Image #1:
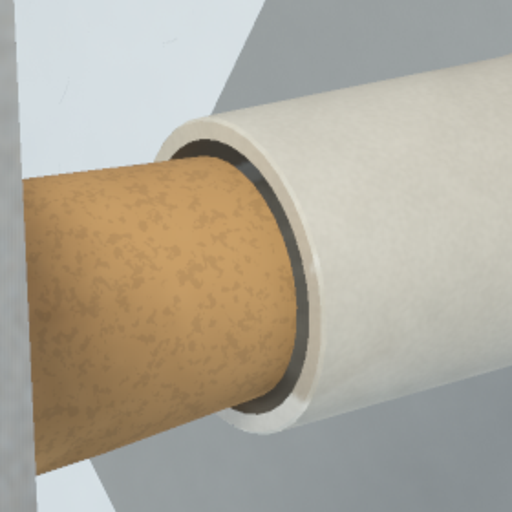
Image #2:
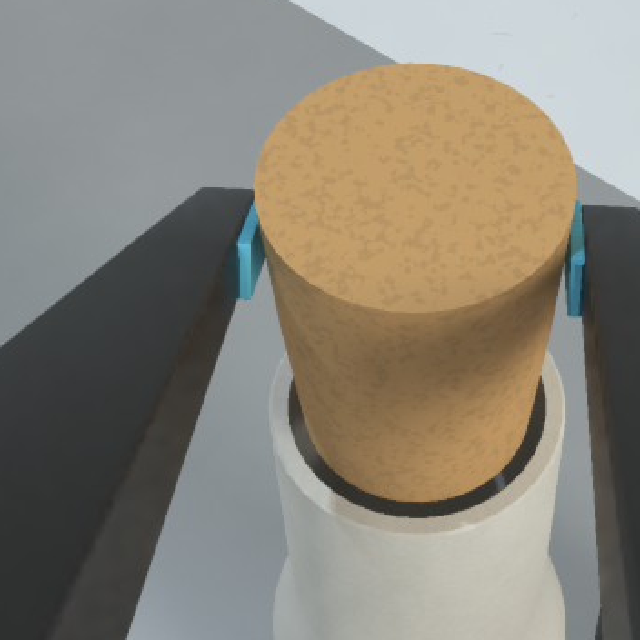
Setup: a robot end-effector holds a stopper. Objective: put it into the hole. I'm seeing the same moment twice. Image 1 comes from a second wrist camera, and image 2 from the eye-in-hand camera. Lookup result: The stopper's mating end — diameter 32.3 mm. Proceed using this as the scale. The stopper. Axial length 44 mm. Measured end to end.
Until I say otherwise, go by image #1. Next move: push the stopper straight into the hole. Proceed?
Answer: Yes. It's lined up and straight, so guide it straight in.
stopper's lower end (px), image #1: (222, 278)
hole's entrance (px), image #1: (223, 277)
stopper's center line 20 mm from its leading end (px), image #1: (72, 314)
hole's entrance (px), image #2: (416, 401)
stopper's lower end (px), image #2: (416, 400)
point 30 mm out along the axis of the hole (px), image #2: (415, 262)
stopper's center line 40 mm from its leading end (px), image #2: (415, 205)
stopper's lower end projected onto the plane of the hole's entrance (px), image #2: (416, 401)
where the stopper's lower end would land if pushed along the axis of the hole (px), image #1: (223, 277)

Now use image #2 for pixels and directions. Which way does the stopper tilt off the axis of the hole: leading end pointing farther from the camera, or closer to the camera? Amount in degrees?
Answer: 0 deg
